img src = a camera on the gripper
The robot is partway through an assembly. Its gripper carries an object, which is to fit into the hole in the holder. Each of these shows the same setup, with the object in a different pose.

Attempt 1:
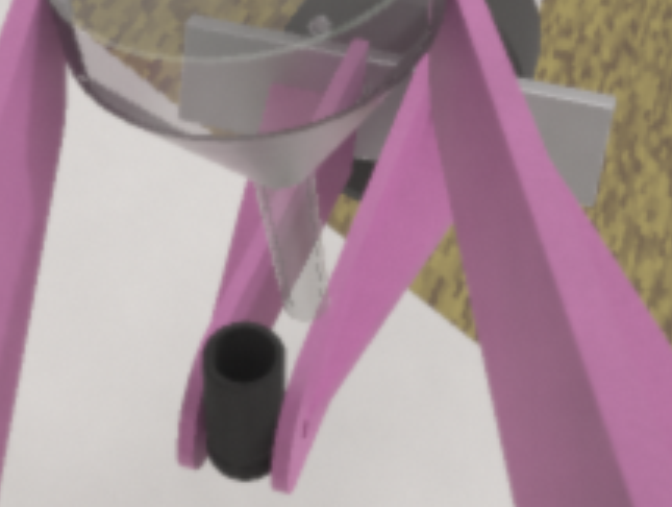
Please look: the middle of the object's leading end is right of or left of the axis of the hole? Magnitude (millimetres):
8 mm right

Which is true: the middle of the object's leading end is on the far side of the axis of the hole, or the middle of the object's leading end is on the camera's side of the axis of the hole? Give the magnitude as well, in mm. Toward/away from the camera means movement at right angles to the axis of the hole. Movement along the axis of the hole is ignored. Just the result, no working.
0 mm
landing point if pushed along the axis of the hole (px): x=305, y=353
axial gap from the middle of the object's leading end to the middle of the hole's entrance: 11 mm

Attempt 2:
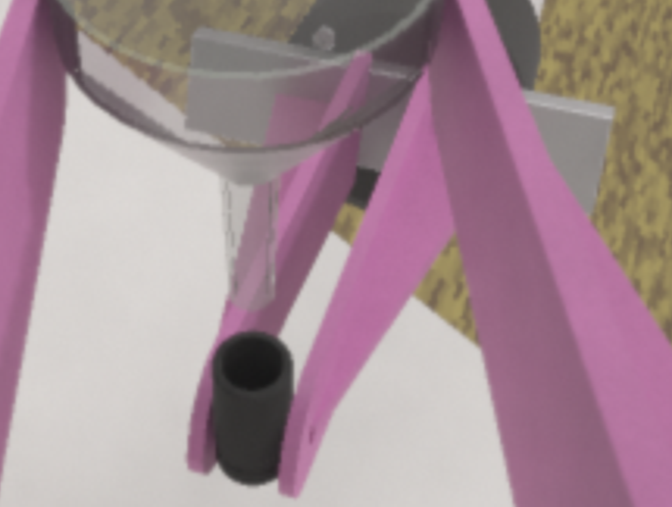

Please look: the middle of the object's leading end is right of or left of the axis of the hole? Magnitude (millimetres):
0 mm

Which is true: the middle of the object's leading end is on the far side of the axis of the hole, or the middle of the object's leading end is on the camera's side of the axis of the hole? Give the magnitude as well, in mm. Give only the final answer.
0 mm
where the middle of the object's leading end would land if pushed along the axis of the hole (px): x=252, y=363
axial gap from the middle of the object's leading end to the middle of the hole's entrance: 16 mm

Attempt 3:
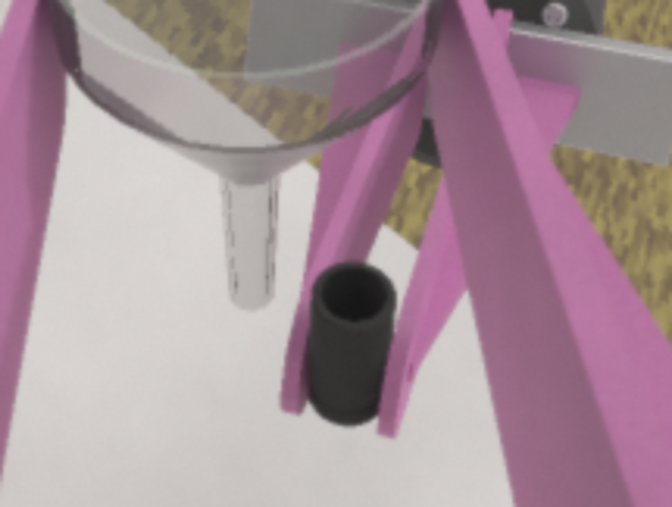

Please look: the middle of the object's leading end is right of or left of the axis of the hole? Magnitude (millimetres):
13 mm left

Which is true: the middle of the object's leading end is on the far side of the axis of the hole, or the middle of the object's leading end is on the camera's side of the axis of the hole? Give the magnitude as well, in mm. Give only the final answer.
1 mm to the camera's side
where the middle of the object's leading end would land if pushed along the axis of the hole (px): x=251, y=299
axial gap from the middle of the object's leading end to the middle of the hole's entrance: 1 mm
